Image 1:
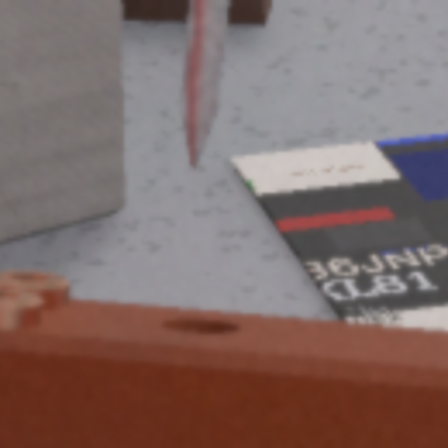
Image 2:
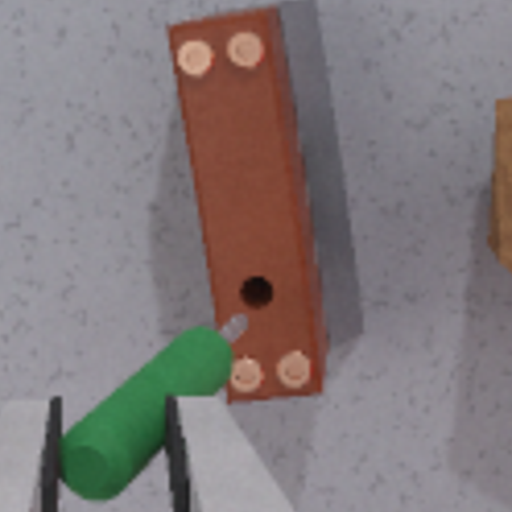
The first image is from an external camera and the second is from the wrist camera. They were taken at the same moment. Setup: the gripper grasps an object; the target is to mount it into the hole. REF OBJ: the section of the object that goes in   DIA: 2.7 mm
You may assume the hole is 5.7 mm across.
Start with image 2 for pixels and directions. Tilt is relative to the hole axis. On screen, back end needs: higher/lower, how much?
Higher, 2°
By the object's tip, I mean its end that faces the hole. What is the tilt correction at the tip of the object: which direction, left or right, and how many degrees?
Left, 11°
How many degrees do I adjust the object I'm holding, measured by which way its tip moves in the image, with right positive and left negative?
-11°
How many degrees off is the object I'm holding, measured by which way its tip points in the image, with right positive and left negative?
11°
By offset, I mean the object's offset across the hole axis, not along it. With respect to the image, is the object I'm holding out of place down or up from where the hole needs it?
down
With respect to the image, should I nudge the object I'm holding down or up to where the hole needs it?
up
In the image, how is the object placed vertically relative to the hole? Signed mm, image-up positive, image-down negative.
-1 mm
